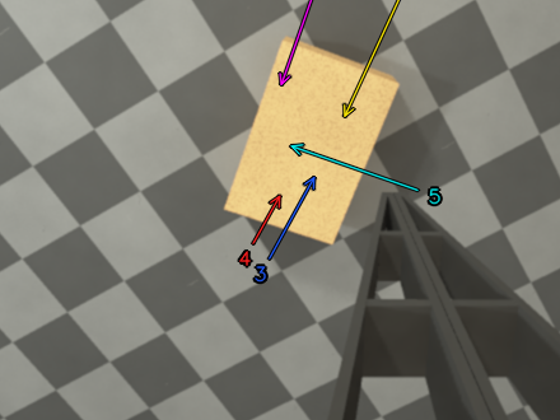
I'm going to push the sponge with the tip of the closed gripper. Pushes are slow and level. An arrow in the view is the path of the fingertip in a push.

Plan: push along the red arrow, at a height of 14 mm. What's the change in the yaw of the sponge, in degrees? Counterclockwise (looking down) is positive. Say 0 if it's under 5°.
0

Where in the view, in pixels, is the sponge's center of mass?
[309, 140]

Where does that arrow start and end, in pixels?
From [253, 243] to [279, 196]
